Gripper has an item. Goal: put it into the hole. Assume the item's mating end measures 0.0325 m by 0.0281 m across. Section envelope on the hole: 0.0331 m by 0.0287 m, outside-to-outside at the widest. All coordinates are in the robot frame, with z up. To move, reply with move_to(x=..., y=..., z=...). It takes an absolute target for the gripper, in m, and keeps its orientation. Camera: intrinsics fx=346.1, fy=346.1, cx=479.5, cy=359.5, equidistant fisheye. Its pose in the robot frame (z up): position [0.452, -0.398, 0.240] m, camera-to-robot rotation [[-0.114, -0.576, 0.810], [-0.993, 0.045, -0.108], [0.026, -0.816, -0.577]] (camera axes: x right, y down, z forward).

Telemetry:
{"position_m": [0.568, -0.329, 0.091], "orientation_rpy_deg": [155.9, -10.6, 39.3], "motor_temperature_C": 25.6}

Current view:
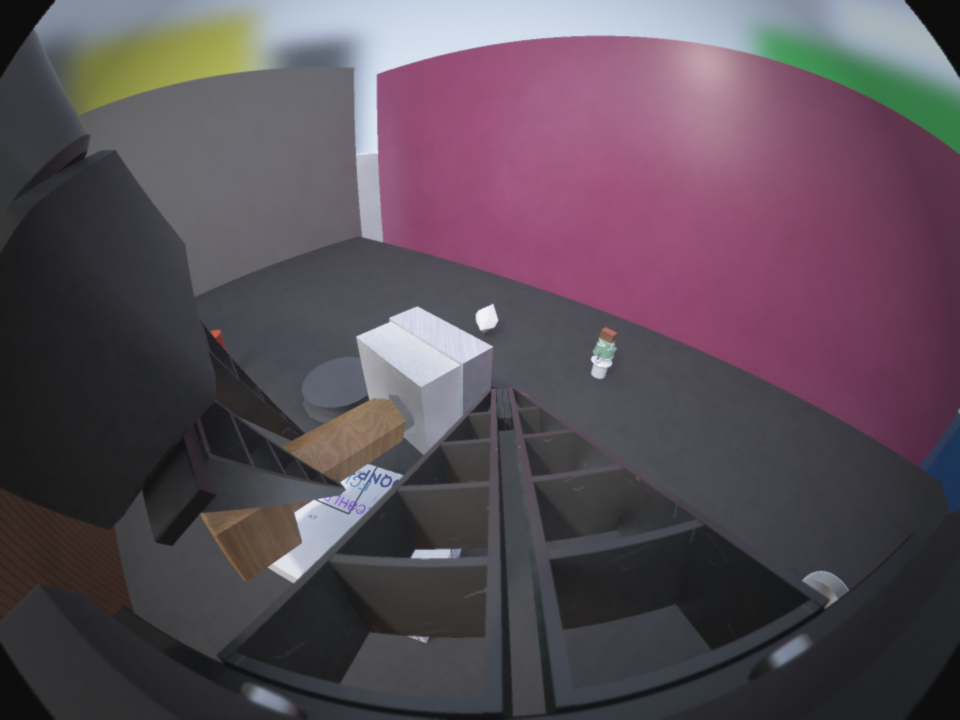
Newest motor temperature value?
25.6 C
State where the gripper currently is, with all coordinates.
[0.568, -0.329, 0.091]
